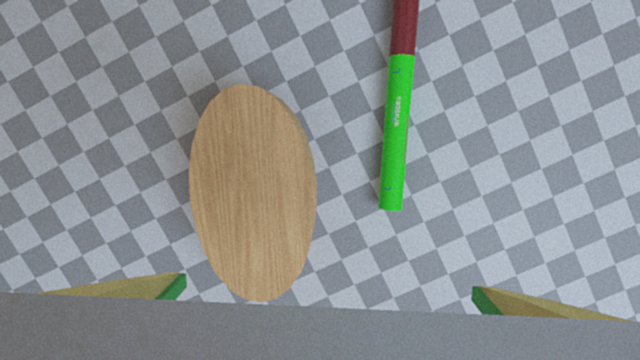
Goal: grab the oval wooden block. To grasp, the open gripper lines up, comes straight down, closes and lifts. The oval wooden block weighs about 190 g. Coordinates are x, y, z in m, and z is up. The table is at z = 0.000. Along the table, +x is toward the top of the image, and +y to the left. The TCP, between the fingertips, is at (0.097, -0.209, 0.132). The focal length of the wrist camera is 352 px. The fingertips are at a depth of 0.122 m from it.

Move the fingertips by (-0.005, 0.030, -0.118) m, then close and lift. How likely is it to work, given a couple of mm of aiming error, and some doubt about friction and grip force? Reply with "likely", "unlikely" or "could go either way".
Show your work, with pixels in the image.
Open fingertips: (214, 210) and (357, 215)
Their height above the table: 0.014 m
Way in: a finger hits the oval wooden block at (200, 223).
Answer: unlikely
